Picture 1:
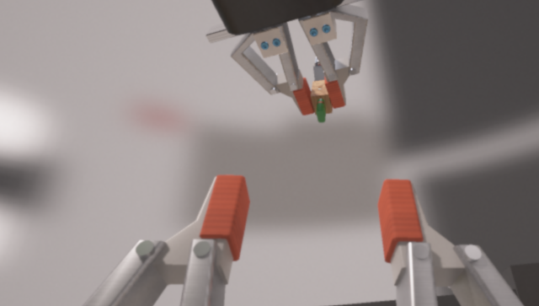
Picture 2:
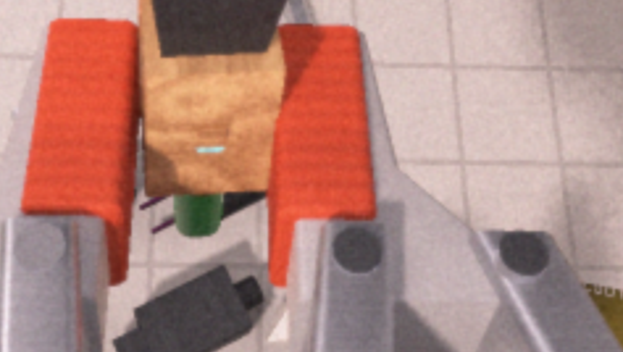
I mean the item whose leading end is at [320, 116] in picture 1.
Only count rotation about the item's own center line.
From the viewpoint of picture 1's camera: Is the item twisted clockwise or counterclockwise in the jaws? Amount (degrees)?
Clockwise, 6 degrees
